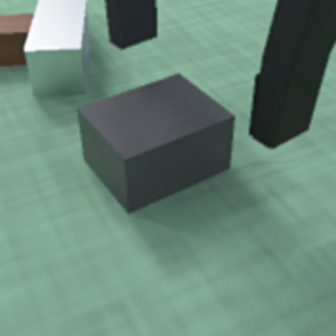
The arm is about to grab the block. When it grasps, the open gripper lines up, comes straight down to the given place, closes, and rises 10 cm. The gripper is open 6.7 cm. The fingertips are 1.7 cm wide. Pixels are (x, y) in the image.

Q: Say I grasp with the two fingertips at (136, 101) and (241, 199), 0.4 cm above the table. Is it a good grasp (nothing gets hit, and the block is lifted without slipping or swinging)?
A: Yes.
